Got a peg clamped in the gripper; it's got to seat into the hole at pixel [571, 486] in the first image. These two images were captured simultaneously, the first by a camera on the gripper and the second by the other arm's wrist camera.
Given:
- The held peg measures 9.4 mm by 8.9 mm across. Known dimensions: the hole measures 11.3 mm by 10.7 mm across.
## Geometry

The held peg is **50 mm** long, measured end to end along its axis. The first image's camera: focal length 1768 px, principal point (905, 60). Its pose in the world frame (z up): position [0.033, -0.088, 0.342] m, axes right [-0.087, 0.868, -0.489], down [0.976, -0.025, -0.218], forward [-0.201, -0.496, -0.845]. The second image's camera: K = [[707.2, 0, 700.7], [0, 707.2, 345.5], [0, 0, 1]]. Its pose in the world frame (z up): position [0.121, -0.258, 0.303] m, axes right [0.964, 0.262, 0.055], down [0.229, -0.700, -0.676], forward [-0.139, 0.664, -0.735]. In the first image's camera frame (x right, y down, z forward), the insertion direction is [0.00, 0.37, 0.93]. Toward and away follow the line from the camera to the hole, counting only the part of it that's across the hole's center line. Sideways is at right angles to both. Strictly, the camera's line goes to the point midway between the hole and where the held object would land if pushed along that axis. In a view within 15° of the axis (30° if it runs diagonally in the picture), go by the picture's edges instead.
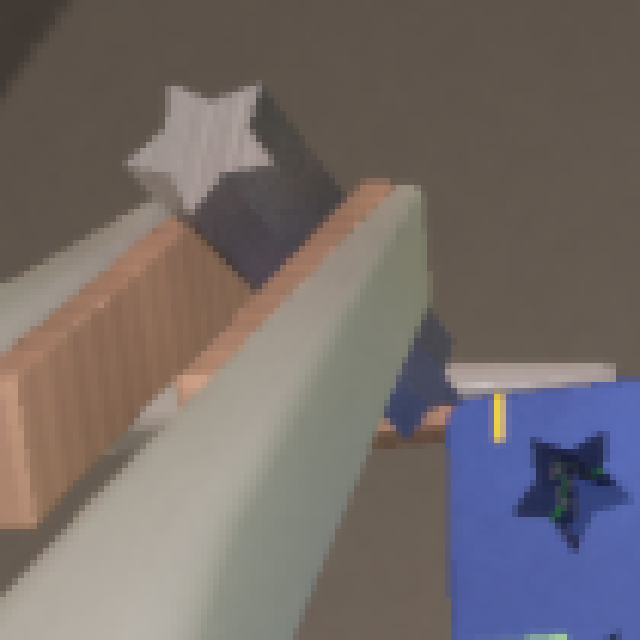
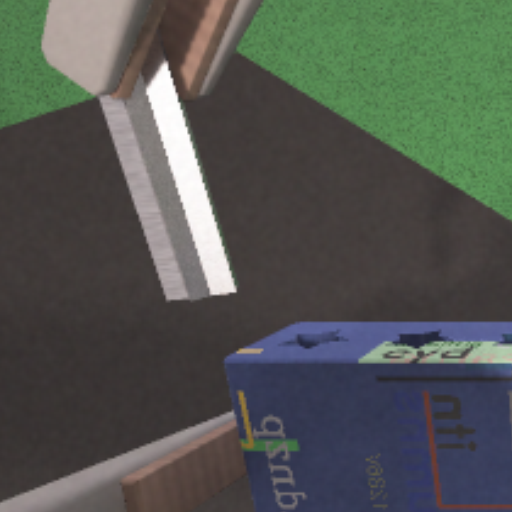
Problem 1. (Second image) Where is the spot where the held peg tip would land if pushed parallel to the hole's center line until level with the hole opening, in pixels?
(220, 360)

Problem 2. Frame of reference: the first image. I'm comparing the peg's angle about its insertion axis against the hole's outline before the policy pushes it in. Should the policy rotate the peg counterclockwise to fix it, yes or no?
Yes.

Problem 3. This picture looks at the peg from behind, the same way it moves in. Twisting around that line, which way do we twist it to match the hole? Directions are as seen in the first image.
Counterclockwise.

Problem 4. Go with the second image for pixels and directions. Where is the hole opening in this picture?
(314, 339)

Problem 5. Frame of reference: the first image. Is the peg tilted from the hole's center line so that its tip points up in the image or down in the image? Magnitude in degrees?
Down, 6°

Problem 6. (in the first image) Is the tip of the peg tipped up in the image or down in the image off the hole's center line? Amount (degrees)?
Down, 6°

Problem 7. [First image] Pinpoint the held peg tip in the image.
(414, 384)

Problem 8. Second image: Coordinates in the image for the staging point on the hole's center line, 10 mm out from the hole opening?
(304, 281)

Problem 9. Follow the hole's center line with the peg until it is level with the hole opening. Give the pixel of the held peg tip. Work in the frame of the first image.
(443, 408)

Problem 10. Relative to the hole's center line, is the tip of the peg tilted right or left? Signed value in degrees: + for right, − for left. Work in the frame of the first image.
1

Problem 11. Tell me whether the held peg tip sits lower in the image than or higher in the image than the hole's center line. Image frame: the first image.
Higher

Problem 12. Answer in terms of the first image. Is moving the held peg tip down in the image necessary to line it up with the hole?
Yes

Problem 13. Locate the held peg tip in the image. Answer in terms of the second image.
(206, 294)

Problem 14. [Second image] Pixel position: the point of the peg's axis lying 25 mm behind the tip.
(151, 119)

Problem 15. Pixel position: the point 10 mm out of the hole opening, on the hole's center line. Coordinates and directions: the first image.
(550, 468)

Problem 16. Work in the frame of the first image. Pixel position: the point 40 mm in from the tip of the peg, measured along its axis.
(257, 203)
